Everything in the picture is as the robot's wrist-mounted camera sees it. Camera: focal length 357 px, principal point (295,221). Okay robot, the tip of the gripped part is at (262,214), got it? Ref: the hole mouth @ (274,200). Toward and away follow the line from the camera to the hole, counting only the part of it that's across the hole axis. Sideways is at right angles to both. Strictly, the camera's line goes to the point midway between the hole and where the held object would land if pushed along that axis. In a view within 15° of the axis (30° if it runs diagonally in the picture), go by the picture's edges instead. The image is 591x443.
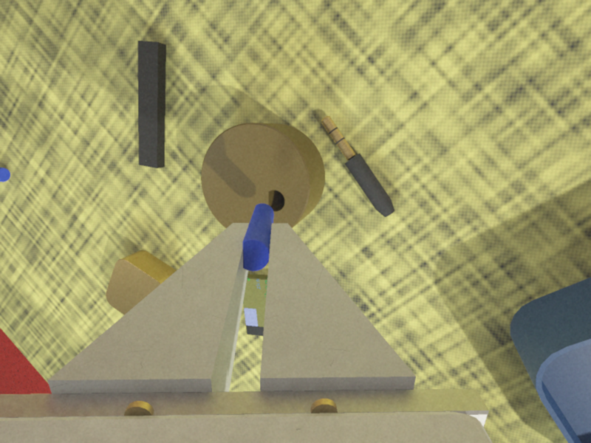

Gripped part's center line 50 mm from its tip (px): (255,241)
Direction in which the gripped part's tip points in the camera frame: [-0.04, -0.24, 0.97]
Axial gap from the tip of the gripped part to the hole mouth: 17 mm
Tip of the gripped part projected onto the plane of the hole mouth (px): (273,207)
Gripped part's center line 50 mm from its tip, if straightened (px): (215,241)
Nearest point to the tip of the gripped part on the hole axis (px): (263,206)
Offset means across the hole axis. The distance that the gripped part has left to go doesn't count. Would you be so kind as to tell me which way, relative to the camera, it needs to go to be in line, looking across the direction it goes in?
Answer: Toward the camera
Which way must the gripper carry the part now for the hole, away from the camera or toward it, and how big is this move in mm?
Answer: Toward the camera, 3 mm.
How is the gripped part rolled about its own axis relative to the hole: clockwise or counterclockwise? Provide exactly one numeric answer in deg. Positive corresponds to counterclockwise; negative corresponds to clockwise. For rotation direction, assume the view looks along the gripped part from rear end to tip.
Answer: 1
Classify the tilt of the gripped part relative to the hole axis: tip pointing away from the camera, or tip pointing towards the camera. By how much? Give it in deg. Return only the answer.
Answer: Away, 17°
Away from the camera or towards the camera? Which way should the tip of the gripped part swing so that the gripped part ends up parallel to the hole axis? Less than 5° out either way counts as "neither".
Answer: Towards
